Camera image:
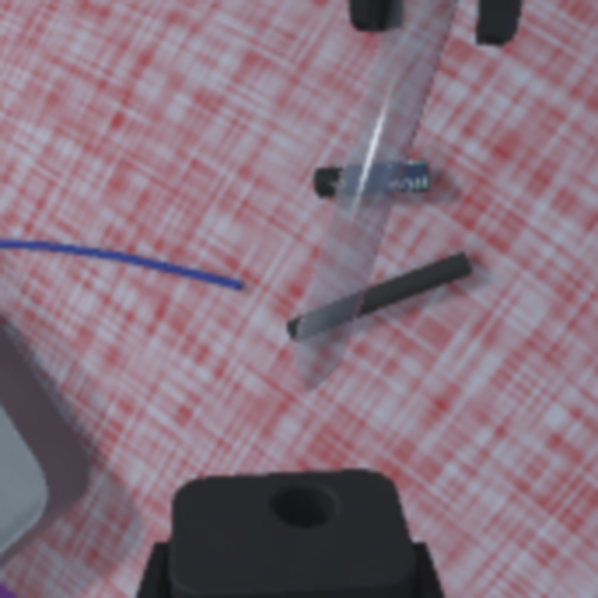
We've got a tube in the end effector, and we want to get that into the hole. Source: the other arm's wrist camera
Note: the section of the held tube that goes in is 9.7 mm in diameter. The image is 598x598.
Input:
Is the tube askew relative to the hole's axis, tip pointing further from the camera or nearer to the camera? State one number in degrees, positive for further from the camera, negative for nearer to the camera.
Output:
+5

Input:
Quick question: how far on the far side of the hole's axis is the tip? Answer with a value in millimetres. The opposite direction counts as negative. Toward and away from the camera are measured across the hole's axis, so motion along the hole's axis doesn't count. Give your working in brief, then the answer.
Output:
Tip at (308, 387), hole at (305, 503)
Gap along the axis ≈ 19.7 mm
Pushed straight in, it lands at (306, 466)
Its miss has a component of 37.1 px further from the camera
Scale that way ≈ 3.02 px/mm
Offset = 37.1 / 3.02 = 12.3 mm
So: +12.3

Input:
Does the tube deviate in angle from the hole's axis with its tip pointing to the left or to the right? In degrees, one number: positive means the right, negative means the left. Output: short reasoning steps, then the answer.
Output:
Tip at (308, 387)
50 mm back along its center line: (377, 154)
If it were straight, that would be at (311, 138)
The difference has a component of 65.6 px to the right
At about 6.11 px/mm, that's 65.6 / 6.11 = 10.7 mm
Its tail end leans asin(10.7 / 50) = 12° that way, so its tip points to the left
So: -12

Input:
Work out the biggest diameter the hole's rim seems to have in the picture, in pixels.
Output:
63 px

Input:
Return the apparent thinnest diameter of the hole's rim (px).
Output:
40 px

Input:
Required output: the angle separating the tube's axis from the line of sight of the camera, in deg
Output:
55°

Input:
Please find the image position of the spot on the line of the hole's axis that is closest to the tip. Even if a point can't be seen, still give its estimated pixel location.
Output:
(306, 422)
